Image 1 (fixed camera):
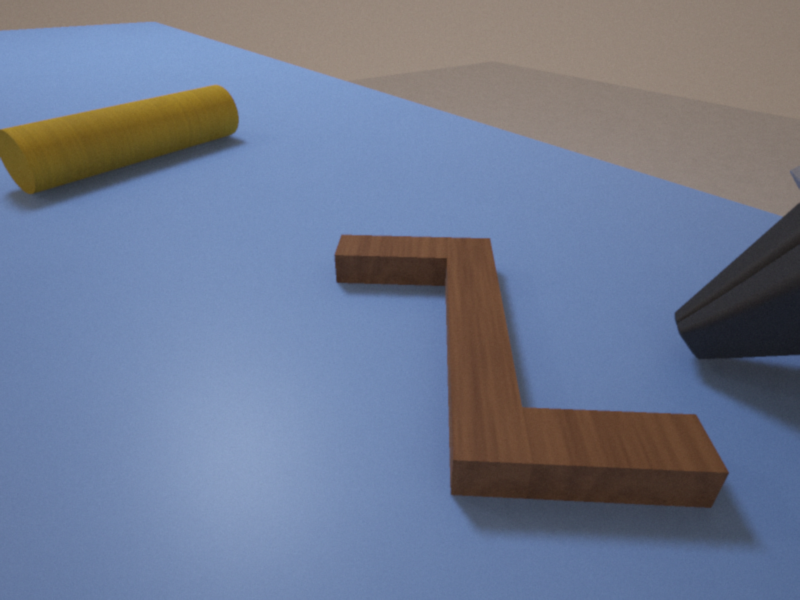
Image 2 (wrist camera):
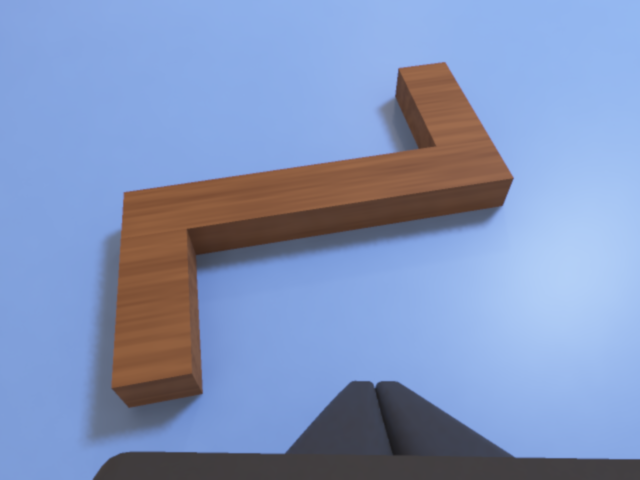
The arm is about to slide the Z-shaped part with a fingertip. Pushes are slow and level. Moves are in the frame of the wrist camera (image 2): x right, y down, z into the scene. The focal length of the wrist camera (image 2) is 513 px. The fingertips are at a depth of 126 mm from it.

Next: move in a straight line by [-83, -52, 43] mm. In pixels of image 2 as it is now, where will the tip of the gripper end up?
[108, 203]

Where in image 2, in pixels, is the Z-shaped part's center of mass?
[319, 199]

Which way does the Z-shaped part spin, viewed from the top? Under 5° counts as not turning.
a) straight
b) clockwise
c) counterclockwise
b

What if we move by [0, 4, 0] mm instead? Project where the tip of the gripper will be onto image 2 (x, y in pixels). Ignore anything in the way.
[374, 421]

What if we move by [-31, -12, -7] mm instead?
[241, 362]
